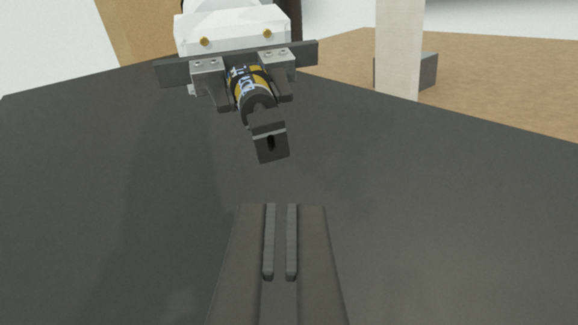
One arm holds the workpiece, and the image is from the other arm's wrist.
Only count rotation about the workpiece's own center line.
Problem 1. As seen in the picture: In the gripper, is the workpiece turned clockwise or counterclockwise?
counterclockwise

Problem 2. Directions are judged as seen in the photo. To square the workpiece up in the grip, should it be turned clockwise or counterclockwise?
clockwise

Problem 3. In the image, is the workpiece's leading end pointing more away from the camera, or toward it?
toward
